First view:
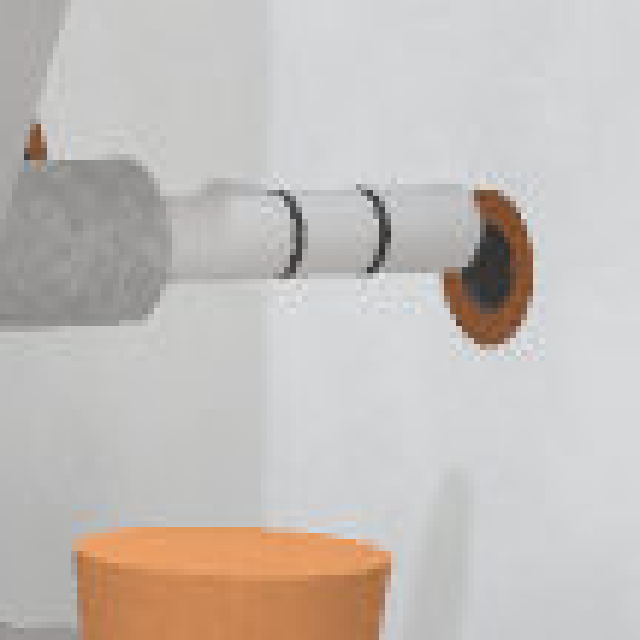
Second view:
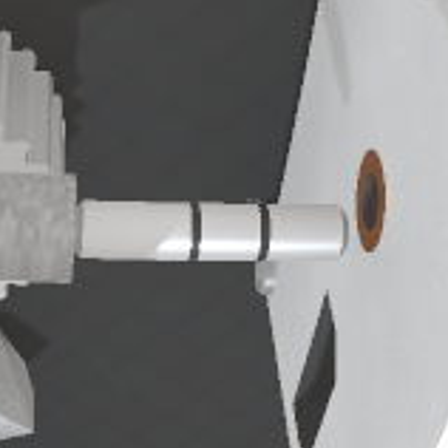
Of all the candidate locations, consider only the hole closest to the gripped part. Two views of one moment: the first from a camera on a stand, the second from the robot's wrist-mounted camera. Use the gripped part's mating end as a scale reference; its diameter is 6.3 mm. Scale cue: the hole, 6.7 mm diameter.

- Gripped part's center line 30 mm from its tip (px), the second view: (72, 228)
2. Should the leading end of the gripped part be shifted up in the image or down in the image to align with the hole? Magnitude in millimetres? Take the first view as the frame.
Down, 3.1 mm
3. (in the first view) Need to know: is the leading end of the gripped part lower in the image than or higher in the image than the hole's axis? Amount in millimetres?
Higher, 3.1 mm
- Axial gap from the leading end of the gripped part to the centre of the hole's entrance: 3.4 mm
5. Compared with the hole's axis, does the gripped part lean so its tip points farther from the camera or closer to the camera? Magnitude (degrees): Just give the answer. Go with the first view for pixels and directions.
0 degrees
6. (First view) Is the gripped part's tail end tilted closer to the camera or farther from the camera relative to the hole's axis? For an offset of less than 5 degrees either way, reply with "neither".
neither
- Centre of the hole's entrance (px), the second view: (370, 201)
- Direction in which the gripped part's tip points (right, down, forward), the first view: [0.83, -0.06, 0.56]
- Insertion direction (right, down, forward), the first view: [0.83, -0.06, 0.56]
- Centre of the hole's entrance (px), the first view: (487, 267)
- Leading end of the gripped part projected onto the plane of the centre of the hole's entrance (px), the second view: (373, 231)
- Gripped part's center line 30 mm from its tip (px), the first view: (125, 240)
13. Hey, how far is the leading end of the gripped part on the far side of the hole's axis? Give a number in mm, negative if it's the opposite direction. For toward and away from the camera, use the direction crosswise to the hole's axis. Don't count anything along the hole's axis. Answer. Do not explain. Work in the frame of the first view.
-2.1
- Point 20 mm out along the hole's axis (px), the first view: (265, 277)
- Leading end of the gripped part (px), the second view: (343, 232)
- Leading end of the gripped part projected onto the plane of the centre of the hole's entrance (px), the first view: (502, 225)
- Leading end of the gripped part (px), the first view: (465, 226)
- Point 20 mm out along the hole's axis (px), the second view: (195, 200)
